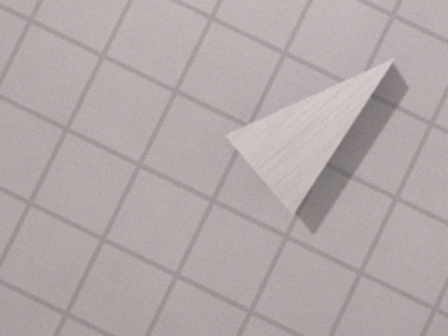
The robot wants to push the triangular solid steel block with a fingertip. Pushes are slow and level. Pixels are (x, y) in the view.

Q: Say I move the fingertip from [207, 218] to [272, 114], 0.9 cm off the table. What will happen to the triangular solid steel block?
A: It slides, and turns clockwise by about 20° (seen from above).
